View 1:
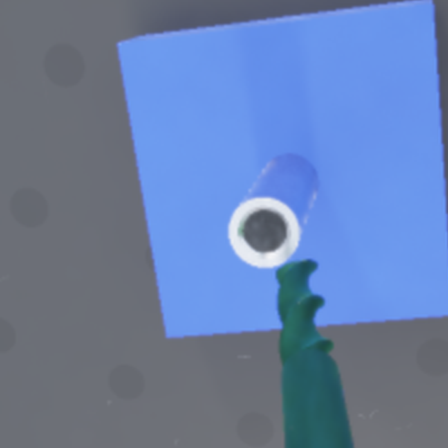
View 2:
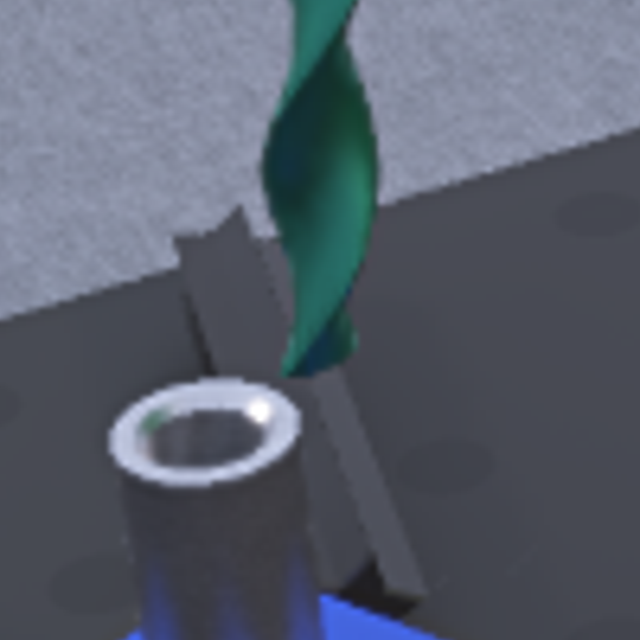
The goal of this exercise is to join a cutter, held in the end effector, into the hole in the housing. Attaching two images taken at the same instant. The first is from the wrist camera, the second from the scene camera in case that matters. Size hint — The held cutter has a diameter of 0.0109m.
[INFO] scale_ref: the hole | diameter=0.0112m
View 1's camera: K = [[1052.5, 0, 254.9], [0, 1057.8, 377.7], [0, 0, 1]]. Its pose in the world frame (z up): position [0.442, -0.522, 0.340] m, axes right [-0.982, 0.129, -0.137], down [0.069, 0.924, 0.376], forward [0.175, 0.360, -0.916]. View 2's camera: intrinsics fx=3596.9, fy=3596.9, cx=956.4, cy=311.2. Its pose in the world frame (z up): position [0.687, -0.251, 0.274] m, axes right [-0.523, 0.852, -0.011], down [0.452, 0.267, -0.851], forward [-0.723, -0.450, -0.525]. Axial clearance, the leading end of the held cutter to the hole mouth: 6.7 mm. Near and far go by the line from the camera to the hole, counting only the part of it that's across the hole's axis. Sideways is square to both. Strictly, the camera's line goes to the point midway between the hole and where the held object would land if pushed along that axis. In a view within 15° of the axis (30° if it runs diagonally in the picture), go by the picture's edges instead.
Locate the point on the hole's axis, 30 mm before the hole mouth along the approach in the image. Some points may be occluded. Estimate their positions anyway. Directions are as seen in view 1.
[246, 266]

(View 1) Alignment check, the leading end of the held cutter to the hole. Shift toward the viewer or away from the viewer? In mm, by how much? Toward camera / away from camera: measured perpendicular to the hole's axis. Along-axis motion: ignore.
3.3 mm toward

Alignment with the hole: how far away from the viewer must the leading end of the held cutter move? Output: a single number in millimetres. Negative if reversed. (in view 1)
-3.3

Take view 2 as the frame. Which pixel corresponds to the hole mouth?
[204, 430]

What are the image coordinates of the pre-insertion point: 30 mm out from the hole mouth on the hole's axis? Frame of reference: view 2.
[164, 153]

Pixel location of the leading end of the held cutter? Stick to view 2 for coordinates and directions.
[319, 356]

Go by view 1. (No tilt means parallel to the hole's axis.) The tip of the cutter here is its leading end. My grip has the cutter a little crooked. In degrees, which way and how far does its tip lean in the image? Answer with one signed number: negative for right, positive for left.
7°

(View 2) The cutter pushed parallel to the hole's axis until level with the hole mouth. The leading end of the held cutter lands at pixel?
[327, 415]

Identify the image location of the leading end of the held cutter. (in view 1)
[296, 269]

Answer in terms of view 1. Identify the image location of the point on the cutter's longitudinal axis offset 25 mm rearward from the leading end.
[300, 302]

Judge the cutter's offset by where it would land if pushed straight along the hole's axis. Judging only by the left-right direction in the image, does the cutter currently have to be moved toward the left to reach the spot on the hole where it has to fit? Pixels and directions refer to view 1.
Yes

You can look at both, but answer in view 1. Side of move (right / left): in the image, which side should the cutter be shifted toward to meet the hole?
Left

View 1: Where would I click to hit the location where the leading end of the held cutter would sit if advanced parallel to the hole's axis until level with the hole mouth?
[299, 262]

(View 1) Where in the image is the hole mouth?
[264, 232]

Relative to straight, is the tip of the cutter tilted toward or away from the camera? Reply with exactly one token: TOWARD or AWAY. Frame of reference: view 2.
TOWARD

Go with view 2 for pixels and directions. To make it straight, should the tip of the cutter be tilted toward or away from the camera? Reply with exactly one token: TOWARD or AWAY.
AWAY
